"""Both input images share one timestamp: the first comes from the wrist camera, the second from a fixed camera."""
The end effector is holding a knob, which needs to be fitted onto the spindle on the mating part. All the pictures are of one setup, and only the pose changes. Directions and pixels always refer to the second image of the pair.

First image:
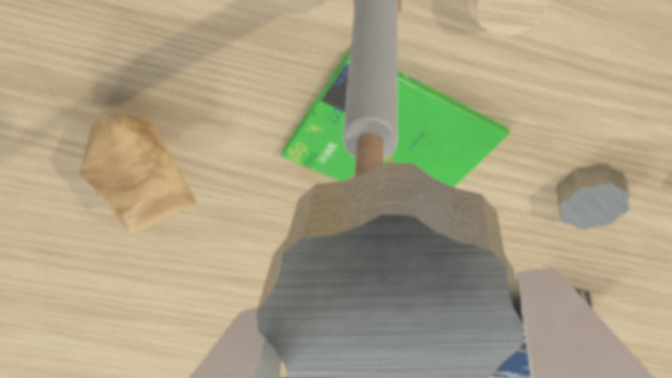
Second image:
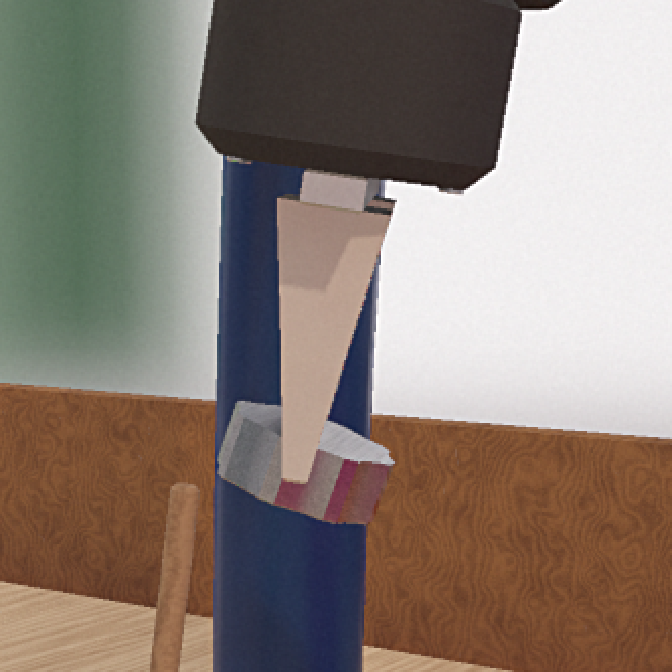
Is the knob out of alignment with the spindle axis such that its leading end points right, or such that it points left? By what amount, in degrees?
left, 12°
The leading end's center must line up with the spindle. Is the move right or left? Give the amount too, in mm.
left, 22.2 mm
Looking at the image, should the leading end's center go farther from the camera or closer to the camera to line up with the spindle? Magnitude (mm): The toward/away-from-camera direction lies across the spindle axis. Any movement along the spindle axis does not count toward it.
farther, 12.5 mm
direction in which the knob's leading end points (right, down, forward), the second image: [-0.31, 0.92, 0.22]

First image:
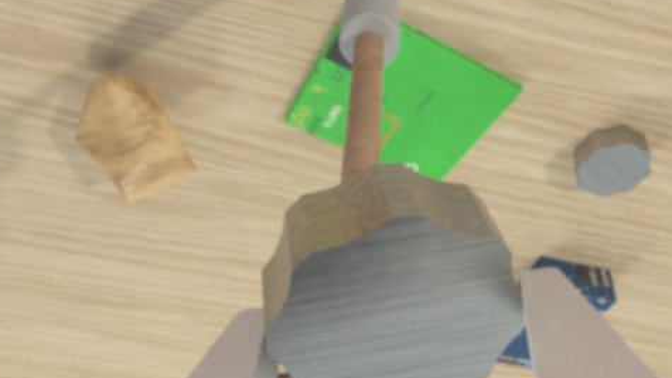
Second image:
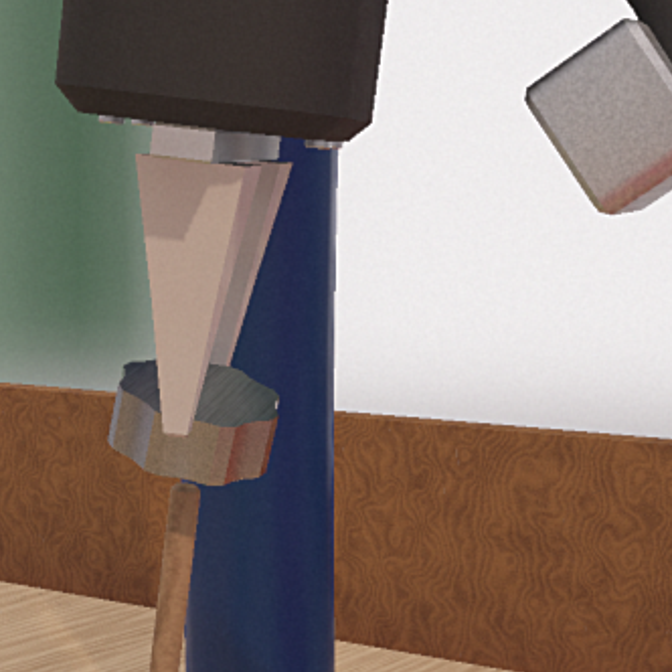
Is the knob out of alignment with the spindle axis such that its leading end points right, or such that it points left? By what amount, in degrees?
left, 5°
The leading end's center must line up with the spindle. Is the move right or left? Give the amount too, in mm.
right, 0.5 mm
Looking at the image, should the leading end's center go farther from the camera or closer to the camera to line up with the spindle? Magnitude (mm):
farther, 4.4 mm
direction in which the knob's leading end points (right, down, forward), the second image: [-0.18, 0.89, 0.41]

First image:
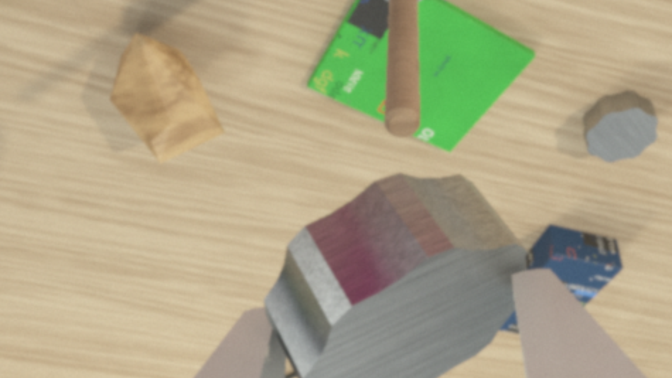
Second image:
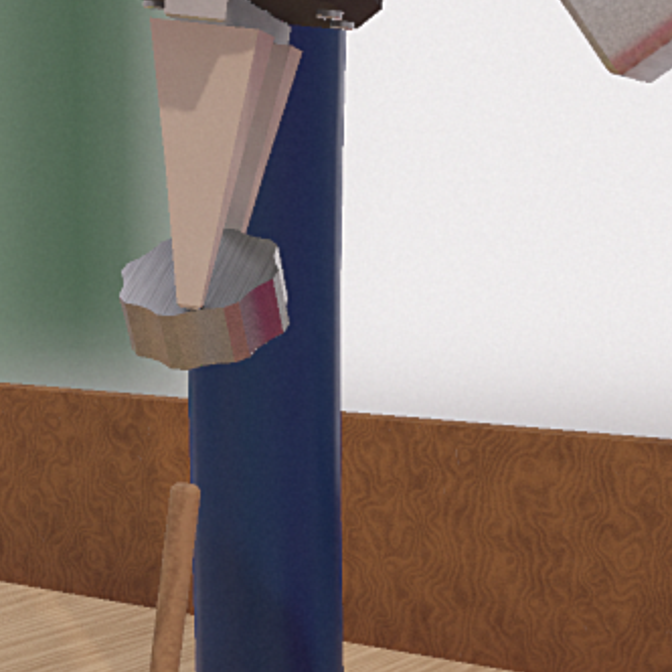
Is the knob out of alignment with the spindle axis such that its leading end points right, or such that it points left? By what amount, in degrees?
right, 16°
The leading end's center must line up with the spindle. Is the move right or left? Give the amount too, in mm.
left, 1.1 mm
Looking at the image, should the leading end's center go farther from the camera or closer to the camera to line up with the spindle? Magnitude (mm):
closer, 3.0 mm
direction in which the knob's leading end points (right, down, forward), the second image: [0.19, 0.81, 0.56]

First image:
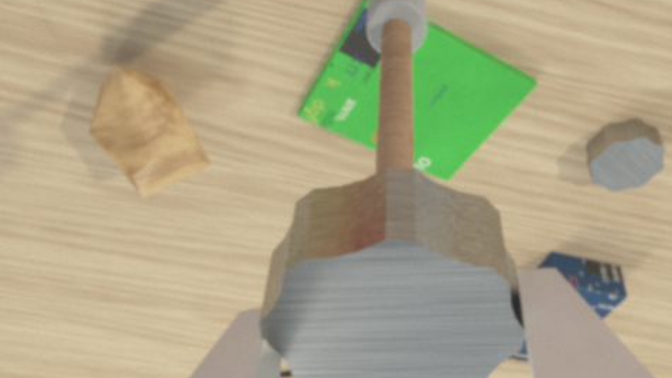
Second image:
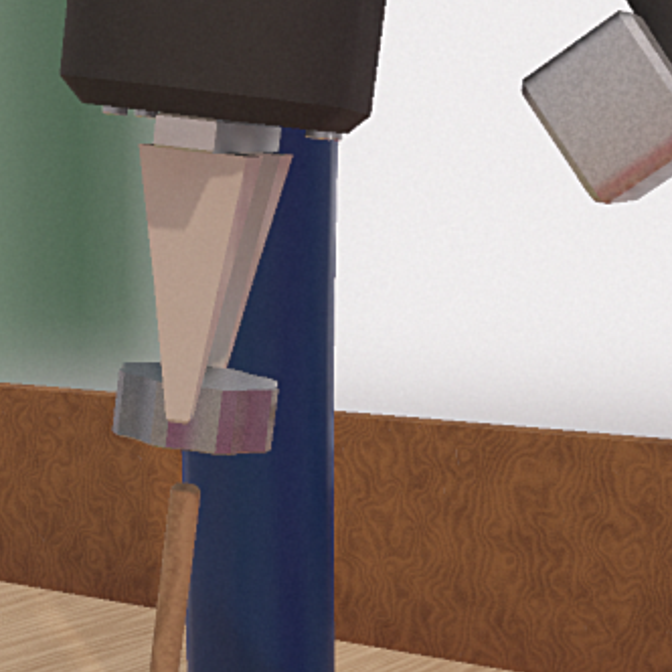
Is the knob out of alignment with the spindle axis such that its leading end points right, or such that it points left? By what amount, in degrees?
0°
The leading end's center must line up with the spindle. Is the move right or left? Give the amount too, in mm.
0.0 mm
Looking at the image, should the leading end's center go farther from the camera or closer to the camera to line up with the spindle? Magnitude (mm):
0.0 mm
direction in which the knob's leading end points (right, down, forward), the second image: [-0.12, 0.98, 0.18]
